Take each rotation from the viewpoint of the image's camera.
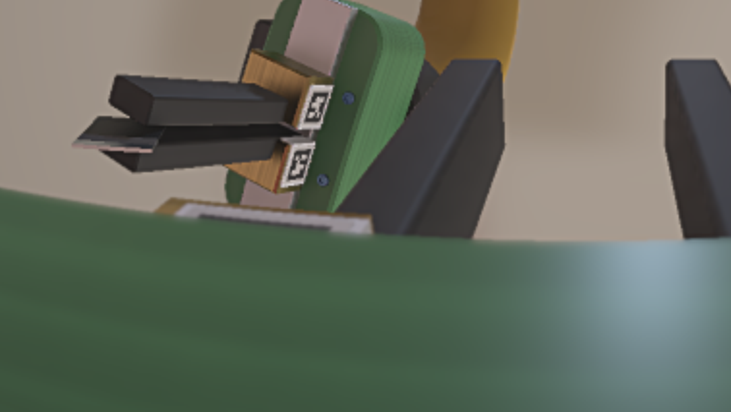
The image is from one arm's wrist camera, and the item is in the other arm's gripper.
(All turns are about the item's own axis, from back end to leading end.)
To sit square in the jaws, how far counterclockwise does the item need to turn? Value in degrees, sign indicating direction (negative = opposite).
-16
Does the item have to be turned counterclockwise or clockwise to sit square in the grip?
Clockwise
